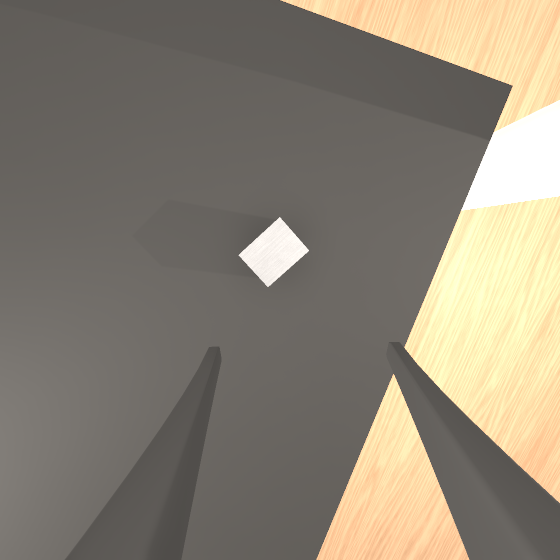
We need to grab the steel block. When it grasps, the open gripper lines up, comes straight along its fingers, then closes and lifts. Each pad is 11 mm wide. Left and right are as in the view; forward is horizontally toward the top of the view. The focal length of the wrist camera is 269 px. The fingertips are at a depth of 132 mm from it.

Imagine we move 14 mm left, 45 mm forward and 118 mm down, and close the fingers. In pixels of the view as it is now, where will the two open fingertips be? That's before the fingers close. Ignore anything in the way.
[232, 249] and [323, 247]

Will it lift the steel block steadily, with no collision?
Yes

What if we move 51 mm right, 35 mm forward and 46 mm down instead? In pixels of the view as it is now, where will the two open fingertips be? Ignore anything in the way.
[314, 270] and [442, 267]

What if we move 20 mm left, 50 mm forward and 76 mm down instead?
[213, 245] and [323, 242]

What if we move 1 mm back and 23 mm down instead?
[229, 337] and [371, 333]
